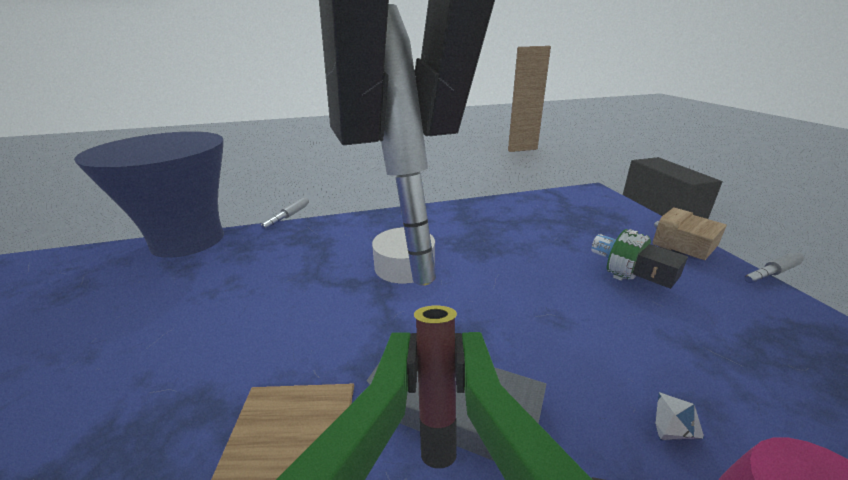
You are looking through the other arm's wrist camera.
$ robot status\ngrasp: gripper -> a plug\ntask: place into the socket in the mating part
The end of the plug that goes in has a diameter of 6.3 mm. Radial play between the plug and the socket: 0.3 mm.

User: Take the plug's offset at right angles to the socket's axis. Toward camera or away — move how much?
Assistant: 1.8 mm toward the camera.

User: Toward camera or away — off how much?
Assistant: 1.8 mm away from the camera.

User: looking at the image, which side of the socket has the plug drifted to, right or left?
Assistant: left

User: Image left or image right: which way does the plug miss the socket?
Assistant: Image left

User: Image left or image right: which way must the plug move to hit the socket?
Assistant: Image right

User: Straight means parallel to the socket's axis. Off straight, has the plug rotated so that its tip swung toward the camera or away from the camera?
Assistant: Away from the camera

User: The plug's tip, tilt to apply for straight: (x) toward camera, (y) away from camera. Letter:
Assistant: x

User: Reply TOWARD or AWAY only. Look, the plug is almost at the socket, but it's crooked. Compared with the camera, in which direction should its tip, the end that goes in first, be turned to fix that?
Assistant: TOWARD

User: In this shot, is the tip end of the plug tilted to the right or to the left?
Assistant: It's tilted to the right.

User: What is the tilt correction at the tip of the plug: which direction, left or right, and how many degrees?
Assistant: Left, 7°
